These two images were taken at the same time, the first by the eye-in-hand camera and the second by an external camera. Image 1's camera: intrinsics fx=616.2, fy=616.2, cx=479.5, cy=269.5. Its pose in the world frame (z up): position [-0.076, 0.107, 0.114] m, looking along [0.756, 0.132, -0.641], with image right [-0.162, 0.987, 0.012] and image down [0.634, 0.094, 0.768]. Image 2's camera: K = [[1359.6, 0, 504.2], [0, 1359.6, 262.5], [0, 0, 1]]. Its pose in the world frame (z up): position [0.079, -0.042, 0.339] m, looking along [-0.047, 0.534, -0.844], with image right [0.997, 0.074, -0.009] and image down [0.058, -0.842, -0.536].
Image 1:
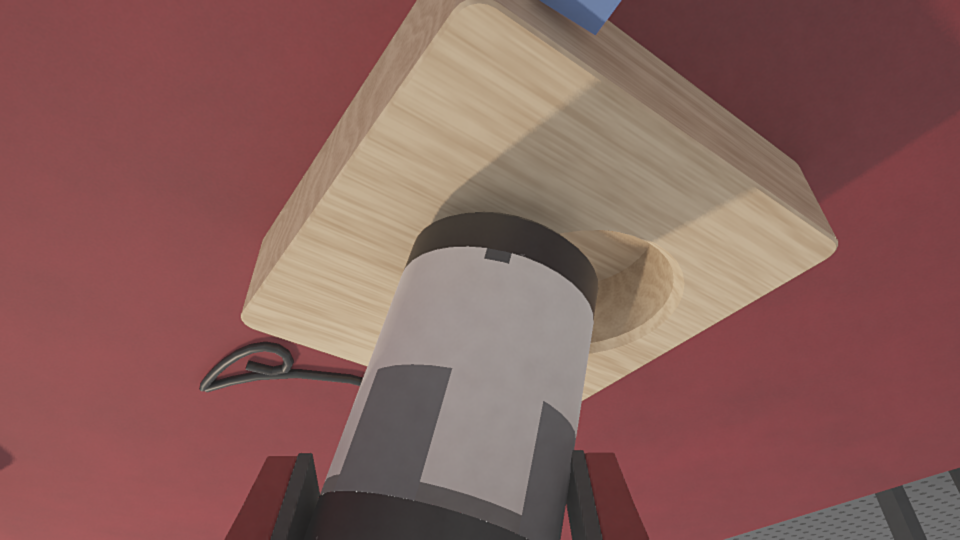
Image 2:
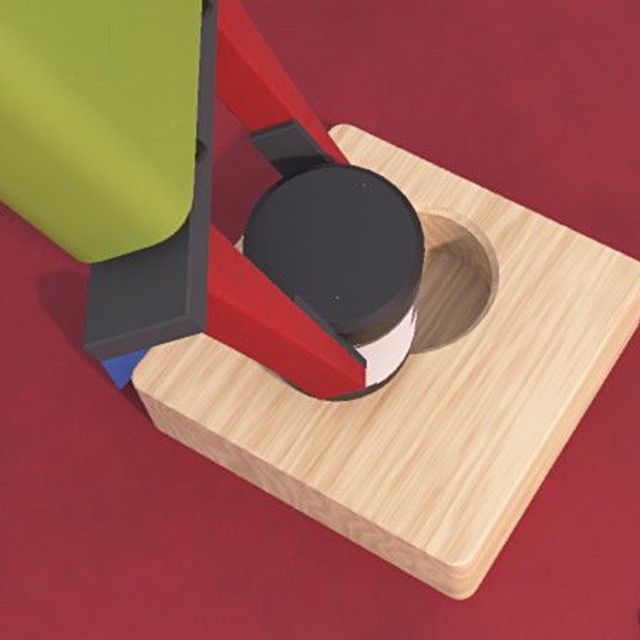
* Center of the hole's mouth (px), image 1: (579, 300)
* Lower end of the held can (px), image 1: (505, 267)
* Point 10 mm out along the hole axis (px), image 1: (584, 335)
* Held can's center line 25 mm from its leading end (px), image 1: (477, 374)
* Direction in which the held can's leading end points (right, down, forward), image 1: [0.23, -0.80, 0.55]
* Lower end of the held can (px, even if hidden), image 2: (338, 329)
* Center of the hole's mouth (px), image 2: (409, 275)
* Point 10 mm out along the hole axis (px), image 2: (407, 255)
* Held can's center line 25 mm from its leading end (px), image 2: (337, 301)
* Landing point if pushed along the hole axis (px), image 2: (340, 340)
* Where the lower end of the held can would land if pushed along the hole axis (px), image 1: (504, 247)

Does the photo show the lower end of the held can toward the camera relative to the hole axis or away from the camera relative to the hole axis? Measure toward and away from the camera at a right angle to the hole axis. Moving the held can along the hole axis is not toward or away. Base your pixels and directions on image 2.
Toward

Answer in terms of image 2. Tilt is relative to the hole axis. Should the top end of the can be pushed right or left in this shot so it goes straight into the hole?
Left.

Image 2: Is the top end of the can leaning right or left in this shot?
Right.

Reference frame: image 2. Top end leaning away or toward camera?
toward

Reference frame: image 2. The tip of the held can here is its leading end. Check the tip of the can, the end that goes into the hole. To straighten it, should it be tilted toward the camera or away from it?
Toward the camera
